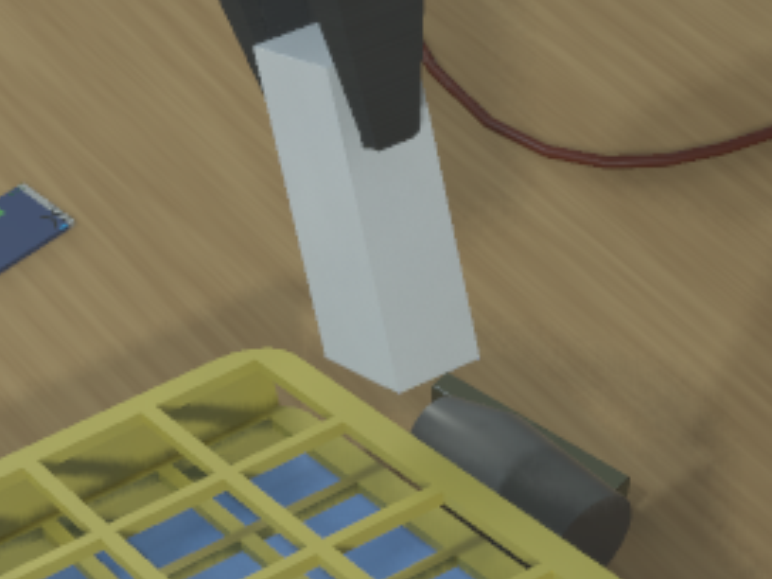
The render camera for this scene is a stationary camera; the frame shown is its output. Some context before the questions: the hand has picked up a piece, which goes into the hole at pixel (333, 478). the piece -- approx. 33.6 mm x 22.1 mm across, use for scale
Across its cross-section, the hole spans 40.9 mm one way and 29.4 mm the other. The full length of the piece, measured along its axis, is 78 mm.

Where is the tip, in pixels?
(401, 358)
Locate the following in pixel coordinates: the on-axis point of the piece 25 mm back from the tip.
(379, 259)
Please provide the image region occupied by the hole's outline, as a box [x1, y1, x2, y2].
[238, 421, 431, 538]
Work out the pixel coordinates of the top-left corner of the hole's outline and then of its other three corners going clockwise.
(238, 471), (343, 421), (431, 484), (322, 538)
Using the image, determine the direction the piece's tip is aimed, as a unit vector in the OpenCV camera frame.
[0.21, 0.90, 0.39]
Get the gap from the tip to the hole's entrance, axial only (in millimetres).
21.2
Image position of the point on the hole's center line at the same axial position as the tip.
(314, 401)
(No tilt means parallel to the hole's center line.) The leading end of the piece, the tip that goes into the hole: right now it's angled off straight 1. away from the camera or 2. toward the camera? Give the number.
2
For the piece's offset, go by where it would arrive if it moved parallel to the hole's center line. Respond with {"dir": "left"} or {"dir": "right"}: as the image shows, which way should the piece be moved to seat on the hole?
{"dir": "left"}
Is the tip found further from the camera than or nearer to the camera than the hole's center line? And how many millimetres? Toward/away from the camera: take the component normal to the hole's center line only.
10.6 mm further
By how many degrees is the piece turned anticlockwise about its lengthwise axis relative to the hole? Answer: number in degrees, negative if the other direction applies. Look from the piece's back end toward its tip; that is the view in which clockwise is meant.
1
